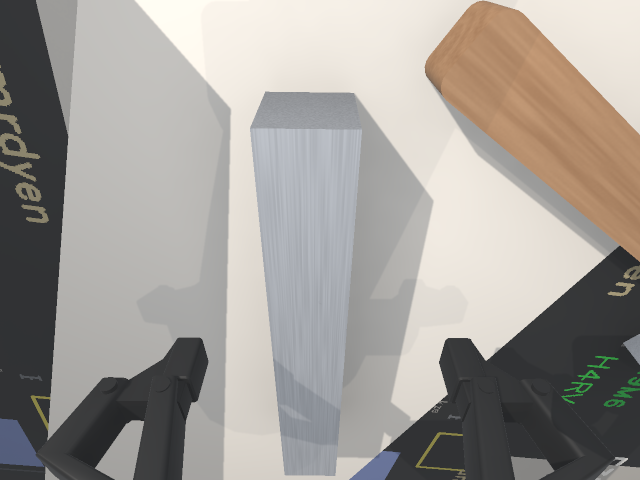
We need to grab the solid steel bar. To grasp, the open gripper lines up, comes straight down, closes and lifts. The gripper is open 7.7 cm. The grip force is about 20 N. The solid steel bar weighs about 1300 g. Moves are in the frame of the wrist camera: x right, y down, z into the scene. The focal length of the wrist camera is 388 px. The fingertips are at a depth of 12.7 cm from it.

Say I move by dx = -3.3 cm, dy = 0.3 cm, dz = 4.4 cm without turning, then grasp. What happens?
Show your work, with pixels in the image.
Open fingertips: (160, 328) and (334, 329)
Their height above the table: 1.1 cm
Way in: a finger hits the solid steel bar at (344, 358).
Answer: A finger hits the solid steel bar on the way in.
